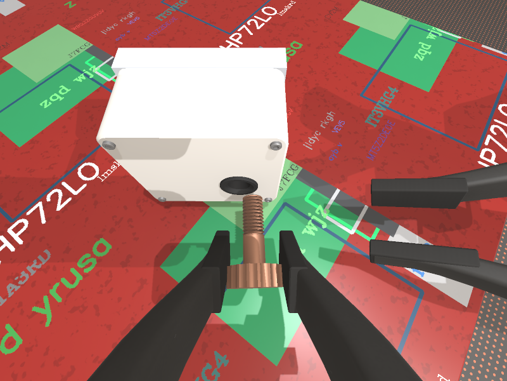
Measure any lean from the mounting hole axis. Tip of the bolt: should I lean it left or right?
Right.
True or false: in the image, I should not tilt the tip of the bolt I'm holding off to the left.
True
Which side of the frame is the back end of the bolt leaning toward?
Right
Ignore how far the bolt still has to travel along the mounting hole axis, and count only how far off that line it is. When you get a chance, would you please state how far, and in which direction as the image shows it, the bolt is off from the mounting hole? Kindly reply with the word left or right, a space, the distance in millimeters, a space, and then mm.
right 8.0 mm
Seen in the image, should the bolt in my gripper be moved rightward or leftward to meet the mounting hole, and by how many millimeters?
Leftward, 8.0 mm
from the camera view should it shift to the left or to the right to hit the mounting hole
to the left
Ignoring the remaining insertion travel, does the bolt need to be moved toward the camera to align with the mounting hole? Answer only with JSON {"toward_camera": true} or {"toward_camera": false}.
{"toward_camera": true}
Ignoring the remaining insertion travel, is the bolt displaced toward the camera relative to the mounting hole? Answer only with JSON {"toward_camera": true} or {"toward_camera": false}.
{"toward_camera": false}
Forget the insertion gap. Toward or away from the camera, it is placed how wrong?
Too far away from the camera
